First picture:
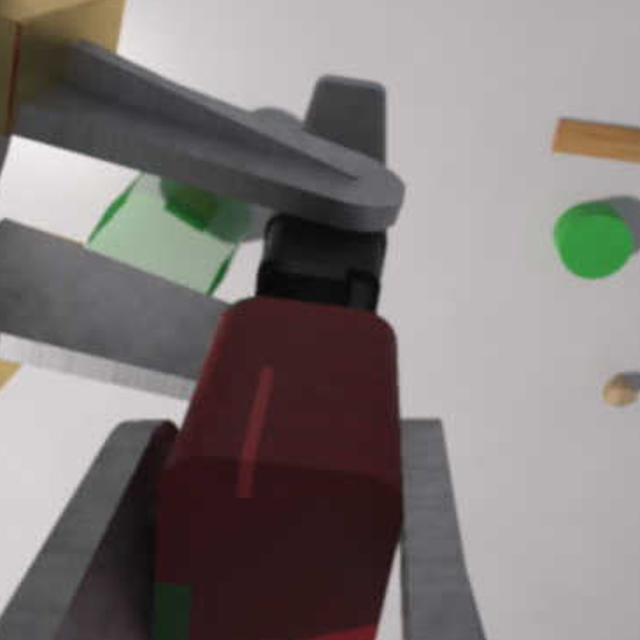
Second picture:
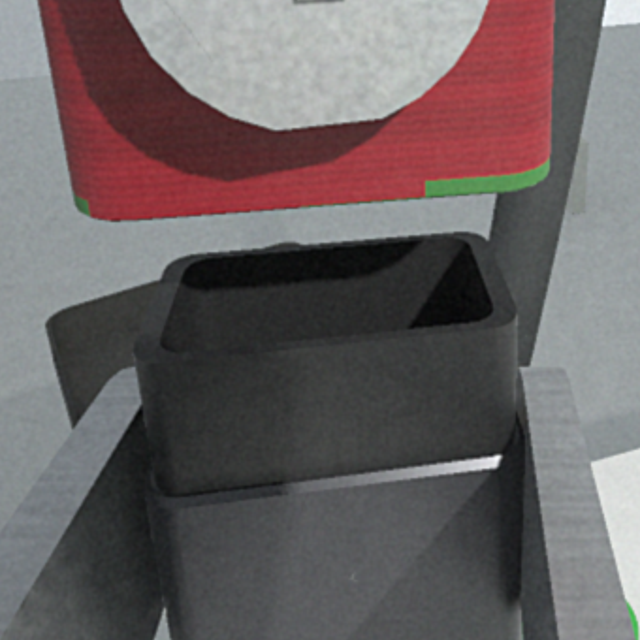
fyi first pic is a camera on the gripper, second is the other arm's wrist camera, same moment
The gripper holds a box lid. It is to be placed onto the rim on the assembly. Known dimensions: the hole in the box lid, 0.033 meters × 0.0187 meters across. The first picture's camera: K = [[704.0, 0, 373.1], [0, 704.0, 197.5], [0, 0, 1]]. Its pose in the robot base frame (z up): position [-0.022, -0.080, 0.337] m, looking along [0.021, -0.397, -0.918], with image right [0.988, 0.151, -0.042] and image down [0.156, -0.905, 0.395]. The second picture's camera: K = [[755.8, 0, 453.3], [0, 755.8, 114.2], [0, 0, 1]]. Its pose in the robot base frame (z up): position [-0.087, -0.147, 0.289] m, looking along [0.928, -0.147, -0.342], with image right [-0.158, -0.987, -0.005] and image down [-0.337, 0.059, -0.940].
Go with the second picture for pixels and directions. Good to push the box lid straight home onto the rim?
Yes. It's lined up and straight, so guide it straight on.
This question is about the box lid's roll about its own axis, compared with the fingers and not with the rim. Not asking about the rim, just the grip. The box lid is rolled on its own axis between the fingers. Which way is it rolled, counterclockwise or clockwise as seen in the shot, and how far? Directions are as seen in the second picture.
Clockwise, 9°
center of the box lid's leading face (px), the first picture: (297, 418)
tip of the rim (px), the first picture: (308, 357)
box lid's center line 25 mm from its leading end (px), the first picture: (271, 588)
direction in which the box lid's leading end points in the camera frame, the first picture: [0.01, -0.40, 0.92]
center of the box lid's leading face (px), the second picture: (323, 154)
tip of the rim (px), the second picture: (331, 287)
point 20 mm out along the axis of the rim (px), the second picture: (316, 80)
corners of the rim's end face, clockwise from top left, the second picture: (169, 255), (483, 229), (524, 325), (125, 366)
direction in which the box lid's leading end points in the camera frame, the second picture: [0.01, 0.95, 0.31]
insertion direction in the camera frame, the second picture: [0.01, 0.95, 0.32]
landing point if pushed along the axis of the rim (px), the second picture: (332, 288)
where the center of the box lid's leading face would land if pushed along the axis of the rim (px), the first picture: (307, 358)
